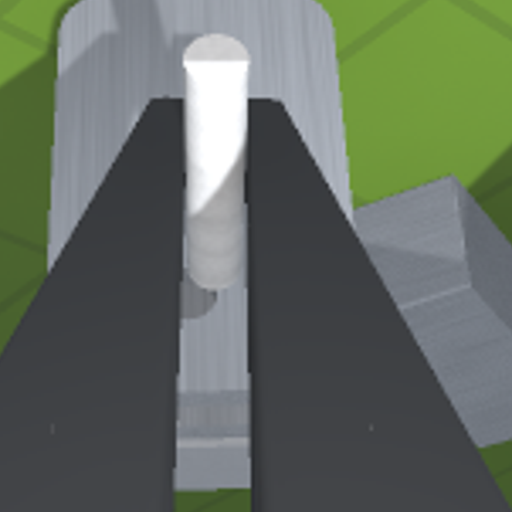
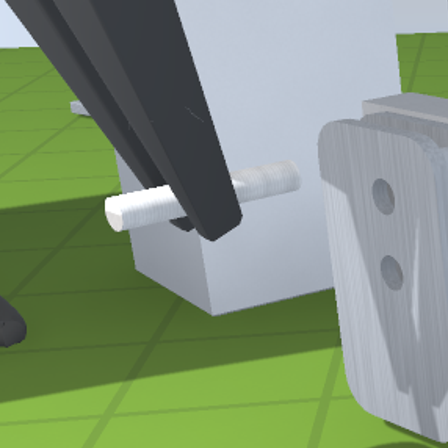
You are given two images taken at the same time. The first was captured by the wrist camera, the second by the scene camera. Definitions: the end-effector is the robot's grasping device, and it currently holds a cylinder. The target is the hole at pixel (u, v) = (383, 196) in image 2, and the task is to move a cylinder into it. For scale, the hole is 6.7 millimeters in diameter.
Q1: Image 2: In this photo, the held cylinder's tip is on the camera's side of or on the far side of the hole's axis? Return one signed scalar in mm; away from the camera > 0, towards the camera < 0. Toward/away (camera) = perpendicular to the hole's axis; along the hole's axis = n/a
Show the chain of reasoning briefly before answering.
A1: Image 2: tip at (292, 175), hole at (383, 196)
Image 1: tip at (214, 266), hole at (187, 293)
Let g be the gap along the axis, d the offset away from image 2's camera, and s the offset downward in image 2
s ≈ -7.2 mm
In image 2 it looks 13.6 mm out along the axis: 0.83 g + 0.55 d + 0.01 s = 13.6
In image 1 it looks 2.7 mm across the axis (right is positive): 0.96 d - 0.28 s = 2.7
Solving: g = 16.0 mm, d = 0.7 mm
Answer: 0.7

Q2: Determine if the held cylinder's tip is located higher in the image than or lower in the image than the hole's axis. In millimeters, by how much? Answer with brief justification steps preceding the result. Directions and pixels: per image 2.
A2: Tip at (292, 175), hole at (383, 196)
Gap along the axis ≈ 15.8 mm
Pushed straight in, it lands at (370, 158)
Its miss has a component of 40.9 px up in the image
Scale that way ≈ 5.69 px/mm
Offset = 40.9 / 5.69 = 7.2 mm
Answer: higher, 7.2 mm
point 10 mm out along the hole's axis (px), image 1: (186, 243)
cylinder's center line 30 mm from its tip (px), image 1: (216, 69)
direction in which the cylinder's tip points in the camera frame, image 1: [-0.04, 0.60, 0.80]
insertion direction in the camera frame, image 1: [-0.04, 0.60, 0.80]
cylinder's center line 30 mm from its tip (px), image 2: (121, 212)
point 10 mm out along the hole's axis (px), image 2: (335, 208)
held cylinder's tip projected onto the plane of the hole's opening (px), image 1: (213, 345)

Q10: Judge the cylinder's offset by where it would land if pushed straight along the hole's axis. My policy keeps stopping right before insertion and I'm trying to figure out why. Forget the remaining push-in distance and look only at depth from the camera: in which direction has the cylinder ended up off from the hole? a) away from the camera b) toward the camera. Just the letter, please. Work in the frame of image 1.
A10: b

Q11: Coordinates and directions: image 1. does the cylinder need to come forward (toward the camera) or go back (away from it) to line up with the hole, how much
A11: back, 6.6 mm
